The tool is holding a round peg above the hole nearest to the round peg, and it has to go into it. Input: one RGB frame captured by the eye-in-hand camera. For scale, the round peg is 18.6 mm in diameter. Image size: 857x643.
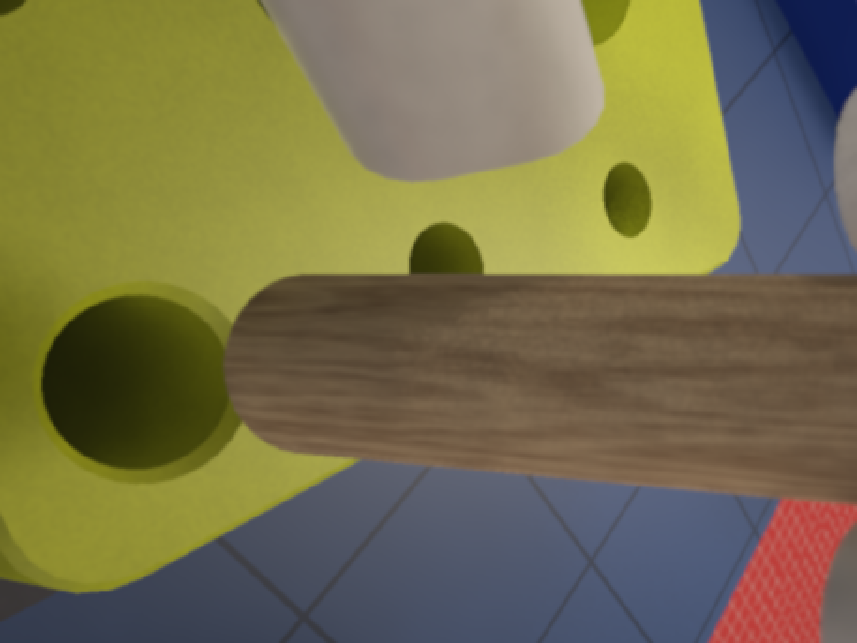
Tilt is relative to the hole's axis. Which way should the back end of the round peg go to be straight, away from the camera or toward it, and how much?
Toward the camera, 2 degrees.
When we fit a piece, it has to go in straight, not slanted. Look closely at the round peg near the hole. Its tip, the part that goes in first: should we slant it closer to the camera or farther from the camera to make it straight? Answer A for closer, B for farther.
B
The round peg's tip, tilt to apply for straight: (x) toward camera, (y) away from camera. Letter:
y
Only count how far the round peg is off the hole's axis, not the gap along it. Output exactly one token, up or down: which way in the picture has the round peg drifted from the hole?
up
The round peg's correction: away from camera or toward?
Toward the camera.
